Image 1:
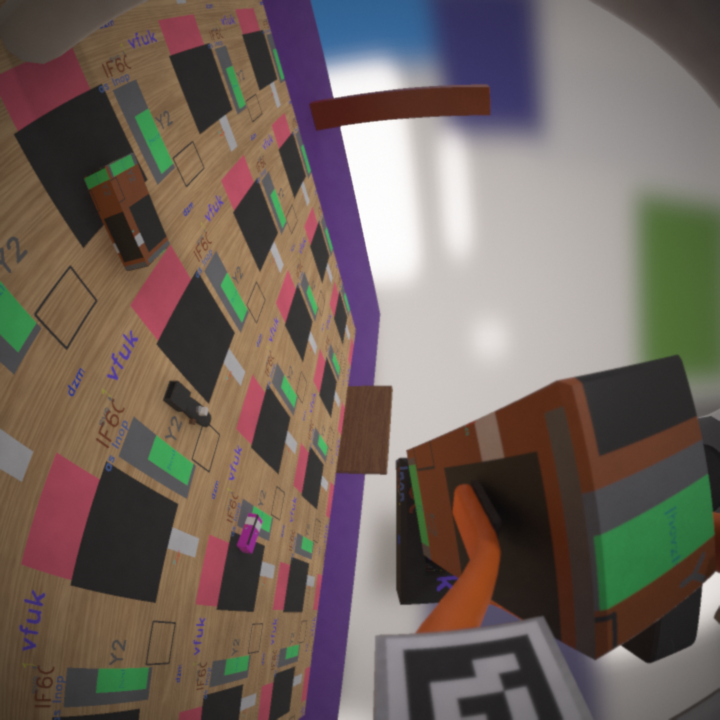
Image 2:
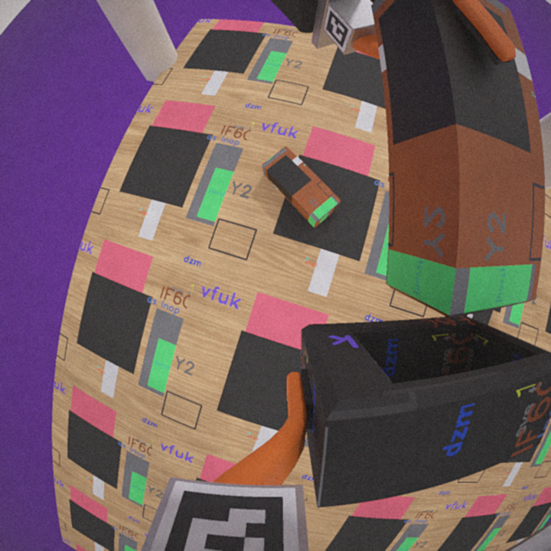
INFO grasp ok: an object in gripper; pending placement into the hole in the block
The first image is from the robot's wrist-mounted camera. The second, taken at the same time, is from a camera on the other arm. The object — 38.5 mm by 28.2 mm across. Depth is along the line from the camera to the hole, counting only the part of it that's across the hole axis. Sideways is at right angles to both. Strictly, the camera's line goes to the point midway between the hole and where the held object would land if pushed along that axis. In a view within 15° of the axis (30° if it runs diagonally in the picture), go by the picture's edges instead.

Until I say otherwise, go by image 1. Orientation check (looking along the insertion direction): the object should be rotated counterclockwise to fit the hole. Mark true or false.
False
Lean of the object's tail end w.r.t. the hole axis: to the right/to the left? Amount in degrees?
right, 6 deg
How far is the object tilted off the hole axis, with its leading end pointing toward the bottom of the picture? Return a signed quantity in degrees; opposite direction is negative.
0
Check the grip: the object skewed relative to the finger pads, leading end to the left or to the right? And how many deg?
left, 6 deg
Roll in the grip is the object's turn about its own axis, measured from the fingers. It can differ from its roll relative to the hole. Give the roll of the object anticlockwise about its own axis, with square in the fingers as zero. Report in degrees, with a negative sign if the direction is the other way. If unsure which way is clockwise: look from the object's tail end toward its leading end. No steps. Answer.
9
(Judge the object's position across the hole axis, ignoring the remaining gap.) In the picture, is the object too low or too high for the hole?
It's too high in the picture.
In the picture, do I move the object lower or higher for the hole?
Move it lower in the picture.
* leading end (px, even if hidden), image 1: (451, 494)
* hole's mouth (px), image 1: (466, 519)
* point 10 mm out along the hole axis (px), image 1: (473, 521)
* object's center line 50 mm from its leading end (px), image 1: (518, 498)
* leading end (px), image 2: (463, 295)
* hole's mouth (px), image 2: (445, 342)
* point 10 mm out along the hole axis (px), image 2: (449, 303)
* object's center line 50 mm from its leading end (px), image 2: (467, 118)
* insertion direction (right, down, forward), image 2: [0.01, 0.99, 0.11]
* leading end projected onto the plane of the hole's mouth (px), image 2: (460, 330)
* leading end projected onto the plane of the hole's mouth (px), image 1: (445, 494)
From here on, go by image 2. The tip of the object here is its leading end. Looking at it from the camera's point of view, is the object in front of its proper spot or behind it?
behind
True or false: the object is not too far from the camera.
False
